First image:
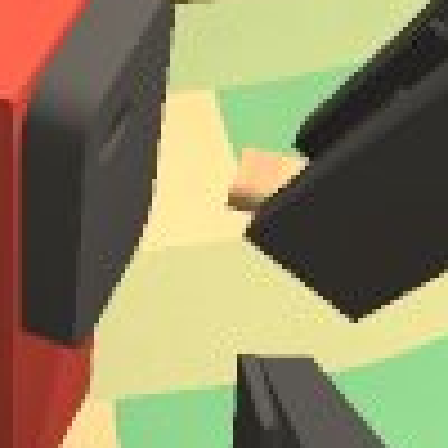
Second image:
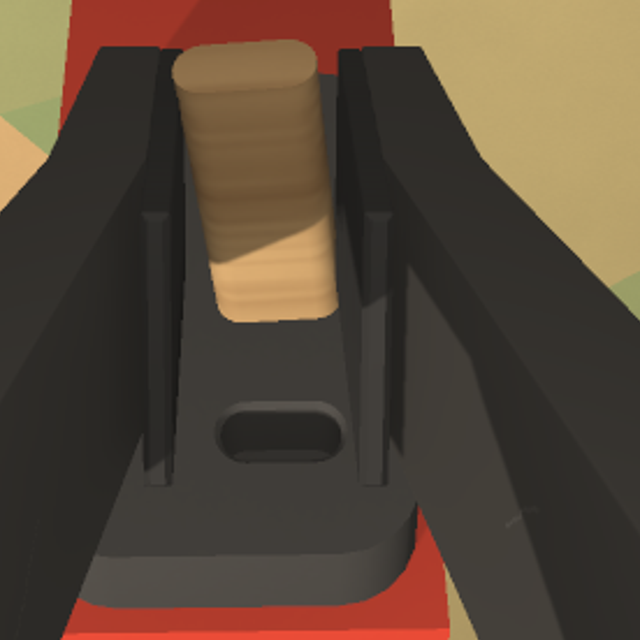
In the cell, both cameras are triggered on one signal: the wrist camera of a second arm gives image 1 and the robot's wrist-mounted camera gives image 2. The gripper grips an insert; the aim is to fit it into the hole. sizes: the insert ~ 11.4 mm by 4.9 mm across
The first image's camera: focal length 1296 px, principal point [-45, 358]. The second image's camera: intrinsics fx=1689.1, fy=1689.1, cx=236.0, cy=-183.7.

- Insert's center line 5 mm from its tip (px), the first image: [269, 184]
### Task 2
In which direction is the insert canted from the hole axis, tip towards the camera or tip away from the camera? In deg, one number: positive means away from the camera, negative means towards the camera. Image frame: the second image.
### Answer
0
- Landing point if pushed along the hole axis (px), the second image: [282, 412]
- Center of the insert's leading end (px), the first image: [236, 176]
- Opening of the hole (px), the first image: [116, 128]
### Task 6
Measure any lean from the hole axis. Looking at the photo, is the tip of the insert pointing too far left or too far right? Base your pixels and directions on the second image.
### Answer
It's pointing too far right.
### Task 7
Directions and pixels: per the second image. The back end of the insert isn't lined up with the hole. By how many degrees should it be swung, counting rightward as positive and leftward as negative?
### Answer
+4°
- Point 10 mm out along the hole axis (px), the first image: [178, 147]
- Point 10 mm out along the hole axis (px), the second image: [279, 374]
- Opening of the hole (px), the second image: [280, 431]
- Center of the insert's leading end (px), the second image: [279, 296]
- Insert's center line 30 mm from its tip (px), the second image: [246, 79]
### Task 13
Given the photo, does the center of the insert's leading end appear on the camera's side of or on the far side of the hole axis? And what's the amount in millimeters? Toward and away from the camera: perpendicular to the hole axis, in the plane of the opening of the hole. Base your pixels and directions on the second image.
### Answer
Far side, 2.1 mm
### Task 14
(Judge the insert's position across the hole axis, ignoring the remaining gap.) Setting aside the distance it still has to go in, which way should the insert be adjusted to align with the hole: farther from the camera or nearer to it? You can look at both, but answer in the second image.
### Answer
Nearer
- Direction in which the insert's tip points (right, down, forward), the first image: [-0.93, -0.28, 0.26]
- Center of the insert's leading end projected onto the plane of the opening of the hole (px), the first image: [115, 139]
